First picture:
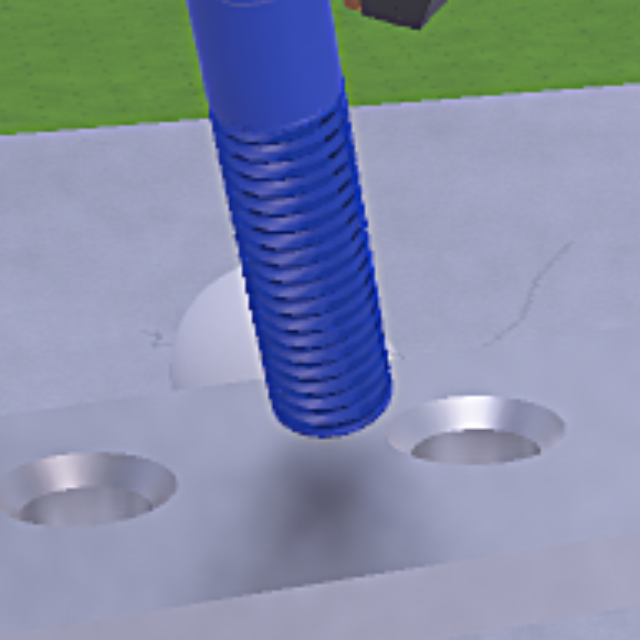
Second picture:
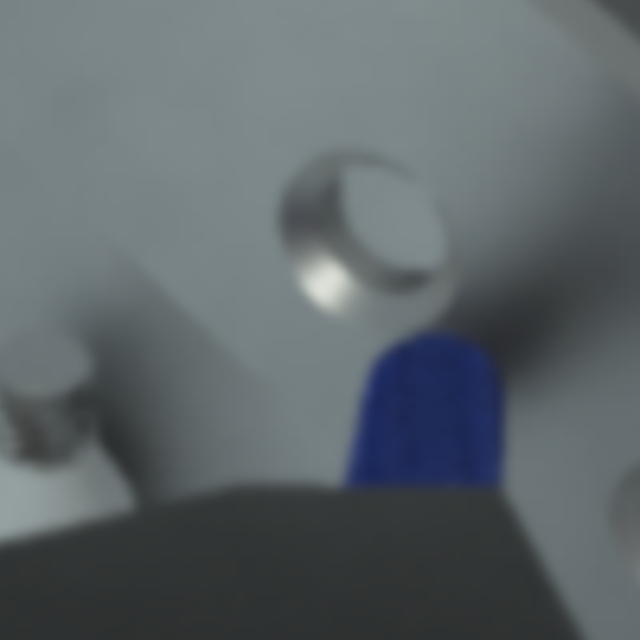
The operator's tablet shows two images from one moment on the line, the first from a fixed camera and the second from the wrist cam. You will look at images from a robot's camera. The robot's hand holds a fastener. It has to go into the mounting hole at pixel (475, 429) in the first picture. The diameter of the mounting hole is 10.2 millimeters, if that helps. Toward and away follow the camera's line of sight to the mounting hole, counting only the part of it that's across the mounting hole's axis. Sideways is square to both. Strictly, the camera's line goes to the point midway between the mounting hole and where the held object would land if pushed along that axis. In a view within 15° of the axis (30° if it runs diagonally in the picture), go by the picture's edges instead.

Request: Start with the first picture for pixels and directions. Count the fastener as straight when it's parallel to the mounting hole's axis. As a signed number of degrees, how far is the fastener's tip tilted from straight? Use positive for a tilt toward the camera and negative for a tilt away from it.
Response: -21°
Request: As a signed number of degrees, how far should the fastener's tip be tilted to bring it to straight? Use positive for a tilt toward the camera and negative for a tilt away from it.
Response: +21°
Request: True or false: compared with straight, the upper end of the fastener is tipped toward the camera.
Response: True
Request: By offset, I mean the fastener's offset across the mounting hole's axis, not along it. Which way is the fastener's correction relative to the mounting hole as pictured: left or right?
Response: Right
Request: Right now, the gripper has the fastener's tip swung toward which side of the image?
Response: Right
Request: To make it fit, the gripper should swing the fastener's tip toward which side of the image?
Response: Left
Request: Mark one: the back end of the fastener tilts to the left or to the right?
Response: left
